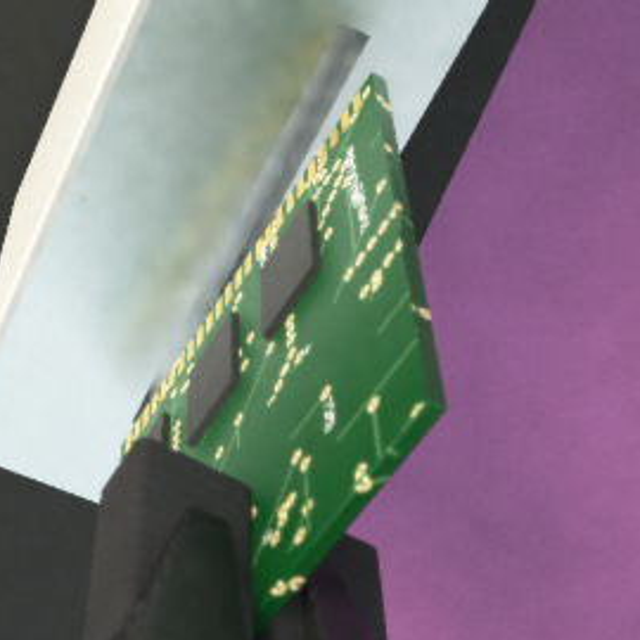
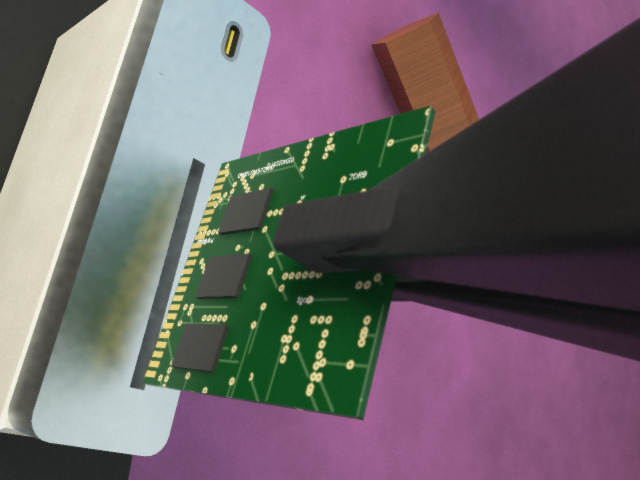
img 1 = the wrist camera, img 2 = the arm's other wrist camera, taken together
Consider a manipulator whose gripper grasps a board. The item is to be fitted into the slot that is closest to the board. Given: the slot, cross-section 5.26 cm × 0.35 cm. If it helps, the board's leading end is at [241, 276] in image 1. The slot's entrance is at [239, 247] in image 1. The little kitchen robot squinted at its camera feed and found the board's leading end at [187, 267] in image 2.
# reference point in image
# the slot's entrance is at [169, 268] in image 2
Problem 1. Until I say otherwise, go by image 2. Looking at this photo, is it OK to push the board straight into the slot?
Not yet. Twist the board 6° counterclockwise, as seen from its tail end. Then slide it straight in.
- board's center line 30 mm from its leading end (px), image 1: [241, 438]
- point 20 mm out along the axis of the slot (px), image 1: [239, 342]
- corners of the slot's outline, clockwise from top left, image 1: [339, 21], [370, 36], [157, 432], [131, 422]
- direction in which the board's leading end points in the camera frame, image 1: [0.04, -0.64, 0.77]
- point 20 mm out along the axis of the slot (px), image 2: [223, 264]
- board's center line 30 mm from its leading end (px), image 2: [279, 259]
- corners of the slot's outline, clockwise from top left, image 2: [193, 157], [205, 164], [144, 390], [129, 387]
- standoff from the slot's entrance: 6.6 mm
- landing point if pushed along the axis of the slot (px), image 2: [170, 268]
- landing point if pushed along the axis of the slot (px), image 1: [241, 247]
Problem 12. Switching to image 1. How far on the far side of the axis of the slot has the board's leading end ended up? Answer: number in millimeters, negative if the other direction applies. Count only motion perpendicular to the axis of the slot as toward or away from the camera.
0.1
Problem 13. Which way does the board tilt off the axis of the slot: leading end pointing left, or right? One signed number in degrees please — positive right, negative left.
0
